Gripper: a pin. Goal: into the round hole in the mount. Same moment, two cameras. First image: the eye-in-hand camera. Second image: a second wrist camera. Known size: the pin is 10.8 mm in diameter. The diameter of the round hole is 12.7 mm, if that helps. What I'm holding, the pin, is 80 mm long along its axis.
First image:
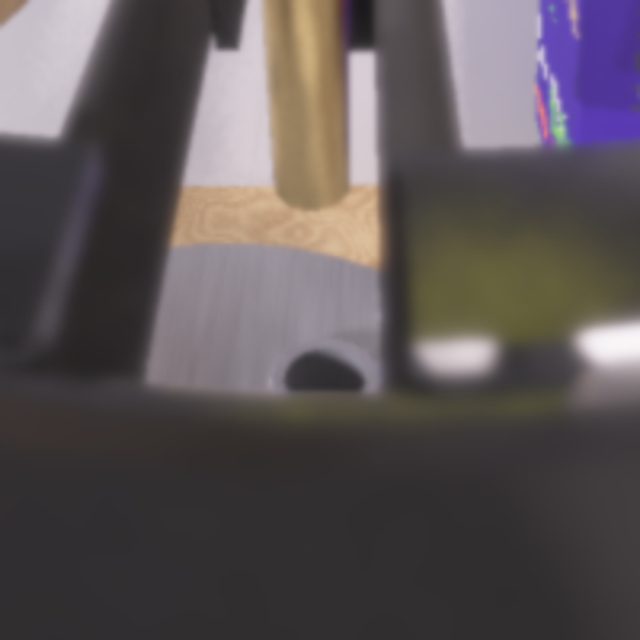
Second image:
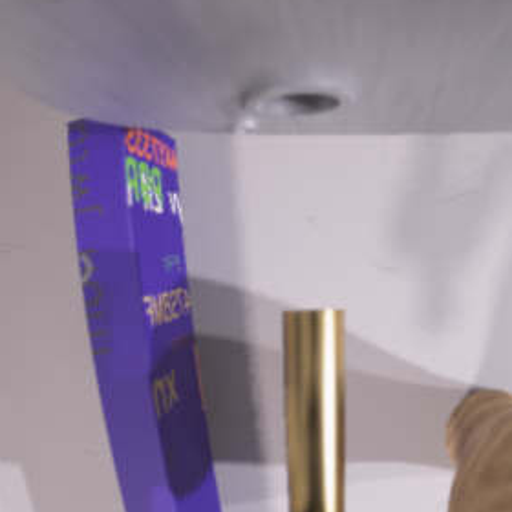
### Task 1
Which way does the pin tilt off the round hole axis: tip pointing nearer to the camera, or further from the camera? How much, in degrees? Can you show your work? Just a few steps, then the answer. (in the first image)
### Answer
If it were straight, the pin would be seen about 48° from end-on
It's seen about 44° from end-on
Its back end leans 48 - 44 = 4° nearer to the camera, so its tip points further from the camera
Final answer: 4 degrees further

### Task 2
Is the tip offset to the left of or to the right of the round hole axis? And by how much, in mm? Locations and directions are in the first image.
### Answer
1.5 mm right

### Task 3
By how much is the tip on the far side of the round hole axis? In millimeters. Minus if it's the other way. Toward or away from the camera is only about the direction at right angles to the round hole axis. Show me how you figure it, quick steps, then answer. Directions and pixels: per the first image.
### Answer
The first image: tip at [311, 183], round hole at [325, 378]
The second image: tip at [313, 309], round hole at [298, 105]
Let g be the gap along the axis, d the offset away from the first image's camera, and s the offset to the right in the first image
s ≈ 1.5 mm
In the first image it looks 27.8 mm out along the axis: 0.6 g + 0.8 d - 0.01 s = 27.8
In the second image it looks 34.8 mm out along the axis: 0.96 g + 0.27 d + 0.05 s = 34.8
Solving: g = 33.4 mm, d = 9.7 mm
Final answer: +9.7

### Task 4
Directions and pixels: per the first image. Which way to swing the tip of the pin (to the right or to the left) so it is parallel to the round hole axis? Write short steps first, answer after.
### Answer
Tip at [311, 183]
30 mm back along its center line: [305, 14]
If it were straight, that would be at [293, 3]
The difference has a component of 11.0 px to the right
At about 8.15 px/mm, that's 11.0 / 8.15 = 1.3 mm
Its back end leans asin(1.3 / 30) = 2° that way, so its tip points to the left
Final answer: right
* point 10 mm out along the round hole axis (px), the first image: [320, 339]
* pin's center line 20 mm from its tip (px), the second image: [315, 422]
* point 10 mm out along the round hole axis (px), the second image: [302, 166]
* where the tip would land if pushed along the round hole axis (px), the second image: [301, 120]
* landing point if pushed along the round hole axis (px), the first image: [328, 331]

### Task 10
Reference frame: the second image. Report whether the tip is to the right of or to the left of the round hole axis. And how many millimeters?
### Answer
0.4 mm right

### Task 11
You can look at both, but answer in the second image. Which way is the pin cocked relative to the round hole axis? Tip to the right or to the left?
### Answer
right

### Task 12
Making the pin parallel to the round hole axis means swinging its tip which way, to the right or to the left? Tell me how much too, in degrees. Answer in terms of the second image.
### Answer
3 degrees left
